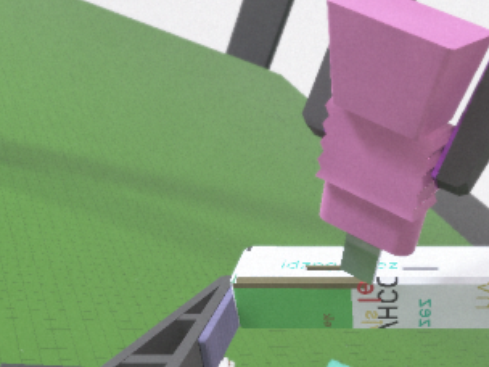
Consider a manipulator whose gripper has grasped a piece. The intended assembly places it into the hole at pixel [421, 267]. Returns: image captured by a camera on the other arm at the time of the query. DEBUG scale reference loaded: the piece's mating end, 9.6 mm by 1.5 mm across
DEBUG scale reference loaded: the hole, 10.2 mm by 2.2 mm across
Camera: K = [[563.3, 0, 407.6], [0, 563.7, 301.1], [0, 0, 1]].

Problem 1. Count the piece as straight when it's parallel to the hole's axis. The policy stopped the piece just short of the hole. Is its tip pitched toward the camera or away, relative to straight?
Its tip is pitched away from the camera.
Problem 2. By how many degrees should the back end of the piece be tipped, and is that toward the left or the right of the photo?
13°, toward the left.
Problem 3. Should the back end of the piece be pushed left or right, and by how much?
Left, 13°
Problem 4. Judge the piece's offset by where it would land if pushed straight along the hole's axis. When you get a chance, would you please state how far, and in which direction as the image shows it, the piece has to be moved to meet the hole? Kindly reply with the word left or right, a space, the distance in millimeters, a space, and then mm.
right 17.3 mm
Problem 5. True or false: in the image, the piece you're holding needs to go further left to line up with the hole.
False
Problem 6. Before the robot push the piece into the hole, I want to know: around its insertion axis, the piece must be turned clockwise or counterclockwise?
Counterclockwise
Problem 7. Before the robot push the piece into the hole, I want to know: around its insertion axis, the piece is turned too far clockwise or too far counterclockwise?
Too far clockwise
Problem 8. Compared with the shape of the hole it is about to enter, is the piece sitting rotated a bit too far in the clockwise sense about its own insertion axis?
Yes
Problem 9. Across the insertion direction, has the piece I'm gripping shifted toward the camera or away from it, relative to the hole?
It has shifted toward the camera.
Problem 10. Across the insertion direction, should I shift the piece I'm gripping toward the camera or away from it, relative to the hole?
I should shift it away from the camera.
